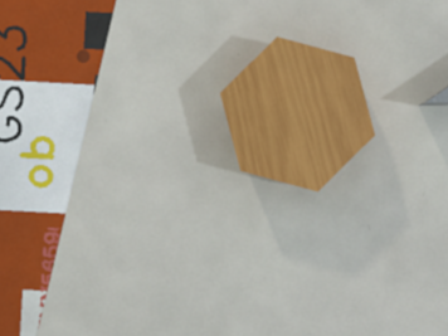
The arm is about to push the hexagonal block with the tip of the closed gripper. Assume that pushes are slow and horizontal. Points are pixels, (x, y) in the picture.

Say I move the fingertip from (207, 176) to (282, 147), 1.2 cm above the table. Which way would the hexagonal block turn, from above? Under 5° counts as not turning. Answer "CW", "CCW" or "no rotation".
CCW
